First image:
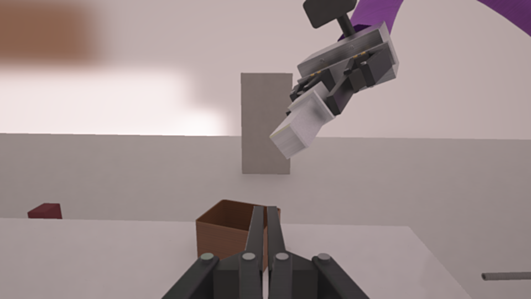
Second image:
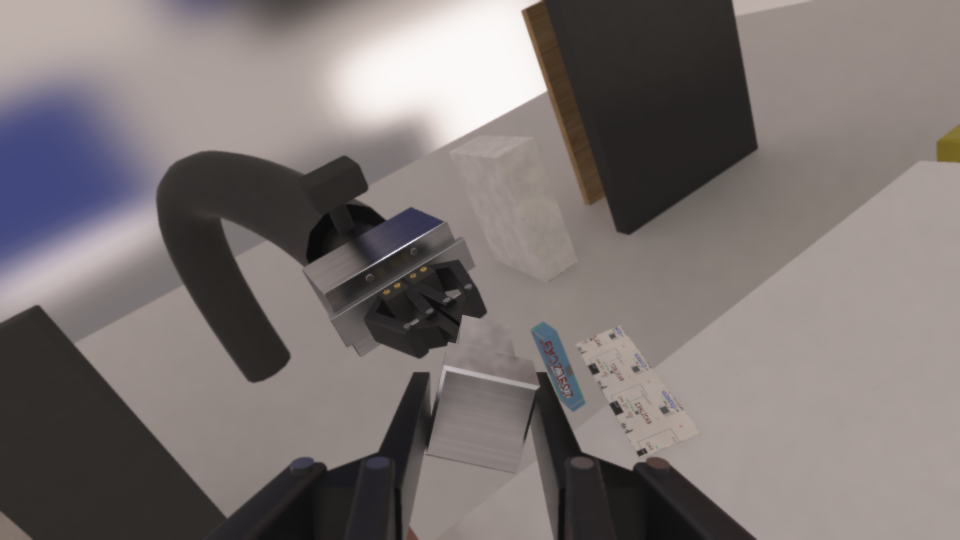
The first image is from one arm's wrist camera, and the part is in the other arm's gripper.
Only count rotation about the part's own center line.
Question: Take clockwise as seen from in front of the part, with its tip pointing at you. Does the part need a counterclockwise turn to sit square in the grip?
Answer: No
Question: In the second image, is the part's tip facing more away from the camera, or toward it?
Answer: Away
